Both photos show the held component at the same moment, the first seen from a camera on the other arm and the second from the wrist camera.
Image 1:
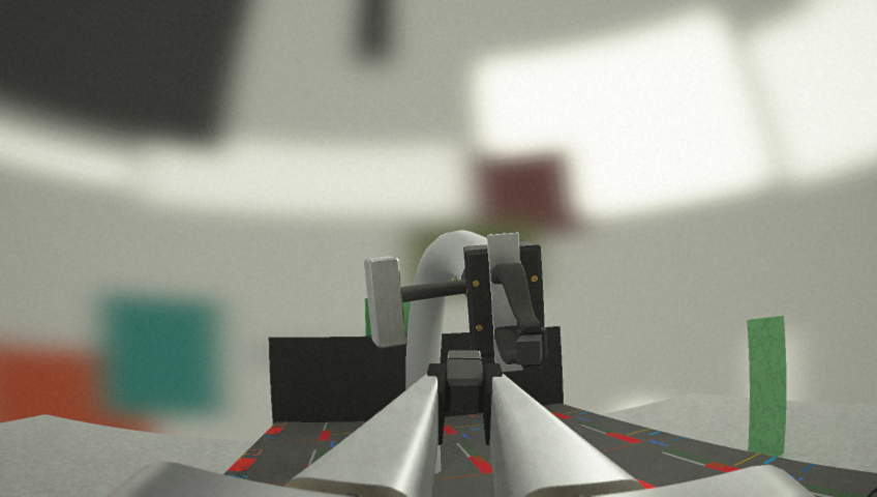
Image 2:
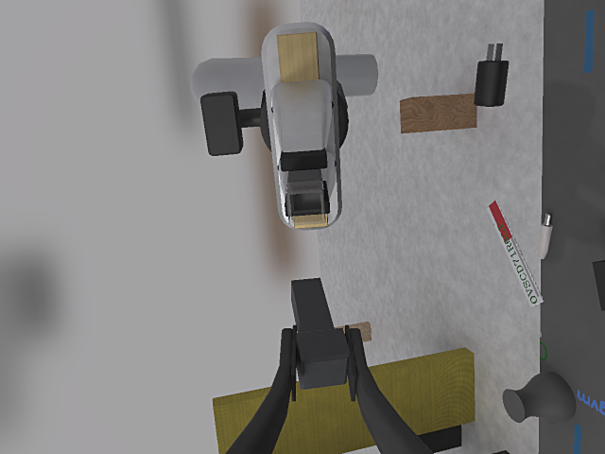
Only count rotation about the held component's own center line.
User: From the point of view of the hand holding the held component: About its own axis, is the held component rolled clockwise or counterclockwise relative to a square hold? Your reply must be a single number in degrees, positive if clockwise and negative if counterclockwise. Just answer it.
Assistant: 1.0
